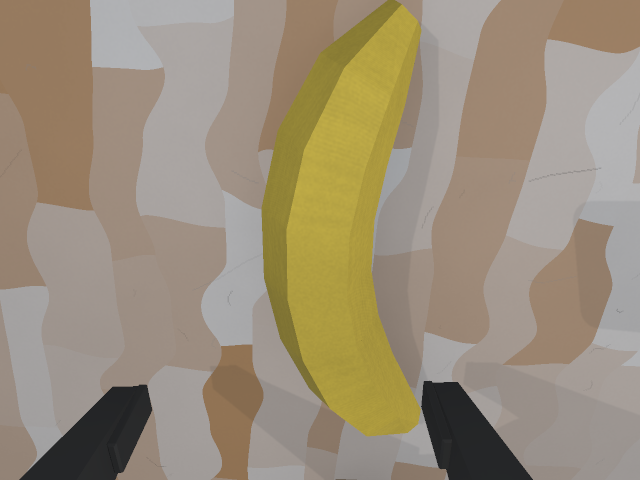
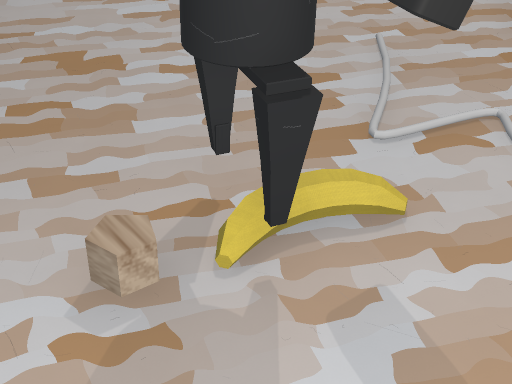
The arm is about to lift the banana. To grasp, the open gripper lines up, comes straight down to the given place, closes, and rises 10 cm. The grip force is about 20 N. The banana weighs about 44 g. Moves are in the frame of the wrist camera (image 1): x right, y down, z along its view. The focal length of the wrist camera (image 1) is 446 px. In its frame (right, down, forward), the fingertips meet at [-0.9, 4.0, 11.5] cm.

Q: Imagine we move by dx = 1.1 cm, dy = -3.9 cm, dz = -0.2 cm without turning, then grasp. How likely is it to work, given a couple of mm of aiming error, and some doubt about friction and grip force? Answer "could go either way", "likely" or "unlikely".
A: could go either way

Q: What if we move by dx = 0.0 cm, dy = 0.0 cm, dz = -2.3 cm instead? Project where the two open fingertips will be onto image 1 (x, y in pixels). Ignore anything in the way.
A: [107, 436] and [447, 432]

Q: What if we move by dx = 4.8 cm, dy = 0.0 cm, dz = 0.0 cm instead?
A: [336, 396] and [608, 393]

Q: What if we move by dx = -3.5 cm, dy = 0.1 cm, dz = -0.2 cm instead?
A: [10, 402] and [286, 398]
